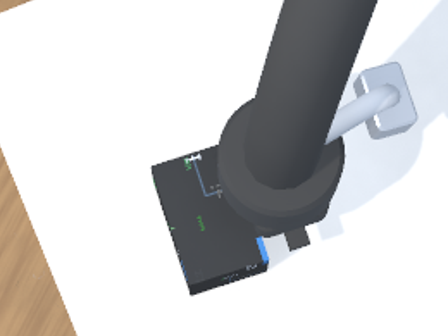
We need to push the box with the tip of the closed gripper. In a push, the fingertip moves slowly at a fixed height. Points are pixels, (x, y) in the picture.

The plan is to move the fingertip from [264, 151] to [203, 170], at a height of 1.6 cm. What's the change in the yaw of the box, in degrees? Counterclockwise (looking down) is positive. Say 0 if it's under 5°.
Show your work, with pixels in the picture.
In the picture, it goes mostly left.
The center of mass is at [209, 219].
The push's line passes above the center of mass.
Pushing left, above the center of mass, turns it counterclockwise.
Answer: 28
